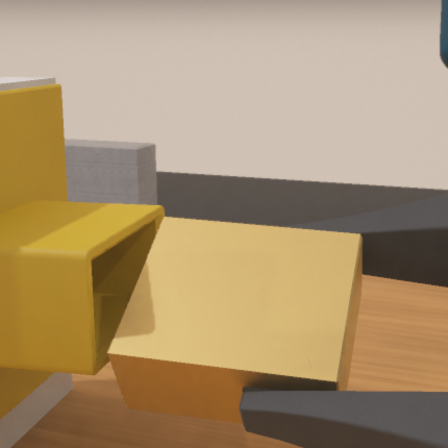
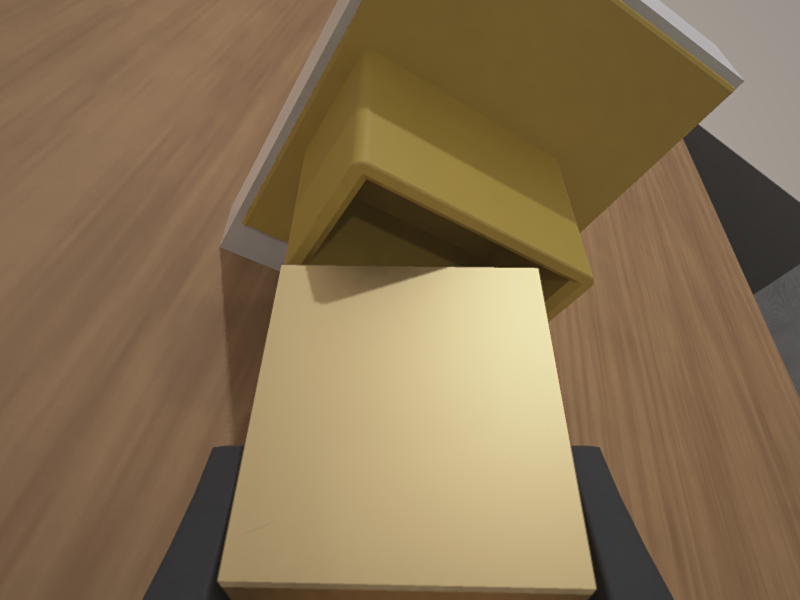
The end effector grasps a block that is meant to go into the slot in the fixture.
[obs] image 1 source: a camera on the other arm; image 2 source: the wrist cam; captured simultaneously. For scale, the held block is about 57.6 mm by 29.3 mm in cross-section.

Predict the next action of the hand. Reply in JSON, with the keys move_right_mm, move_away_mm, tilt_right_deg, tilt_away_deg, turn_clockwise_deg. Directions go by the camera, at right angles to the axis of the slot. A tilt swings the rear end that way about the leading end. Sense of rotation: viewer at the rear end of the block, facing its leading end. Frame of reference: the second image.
{"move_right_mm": 7.9, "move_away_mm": -3.3, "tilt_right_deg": 1, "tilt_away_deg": -2, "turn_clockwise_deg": 32}
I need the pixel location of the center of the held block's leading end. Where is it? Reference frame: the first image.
[144, 308]
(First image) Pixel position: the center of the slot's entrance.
[132, 282]
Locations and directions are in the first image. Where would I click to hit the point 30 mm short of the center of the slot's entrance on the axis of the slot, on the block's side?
[218, 287]
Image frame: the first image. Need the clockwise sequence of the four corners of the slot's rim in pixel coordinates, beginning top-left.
[94, 263], [160, 219], [162, 297], [98, 357]
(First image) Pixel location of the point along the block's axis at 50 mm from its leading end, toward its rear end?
[292, 325]
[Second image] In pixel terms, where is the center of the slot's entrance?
[440, 278]
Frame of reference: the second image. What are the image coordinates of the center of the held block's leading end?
[408, 306]
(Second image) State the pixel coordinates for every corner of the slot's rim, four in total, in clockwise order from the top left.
[366, 184], [571, 285], [496, 350], [305, 271]
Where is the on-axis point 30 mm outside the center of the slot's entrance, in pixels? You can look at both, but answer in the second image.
[446, 378]
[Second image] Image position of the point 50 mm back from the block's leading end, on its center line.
[406, 507]
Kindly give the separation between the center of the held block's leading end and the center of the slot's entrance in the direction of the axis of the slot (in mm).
5.8 mm
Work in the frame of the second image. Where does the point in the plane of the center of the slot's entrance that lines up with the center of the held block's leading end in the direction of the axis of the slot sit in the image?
[408, 289]
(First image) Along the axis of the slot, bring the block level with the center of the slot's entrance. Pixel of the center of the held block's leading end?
[128, 307]
